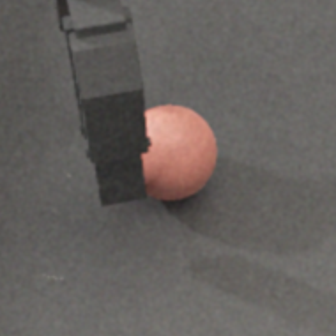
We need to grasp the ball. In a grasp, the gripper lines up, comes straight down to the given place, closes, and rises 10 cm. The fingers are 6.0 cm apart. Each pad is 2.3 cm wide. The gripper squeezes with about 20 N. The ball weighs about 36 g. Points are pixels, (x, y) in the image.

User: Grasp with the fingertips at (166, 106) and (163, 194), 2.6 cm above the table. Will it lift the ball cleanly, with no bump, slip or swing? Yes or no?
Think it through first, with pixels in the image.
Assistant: Way in: clear.
The fingers overlap it by 2.2 cm from their tips.
Width at the pads: 4.8 cm
Once gripped, the pads press on it about 10° from head-on.
Weight: about 36 g
Center of mass: (169, 152), 0.2 cm horizontally from the middle of where it's gripped
The pads can hold that.
Answer: Yes
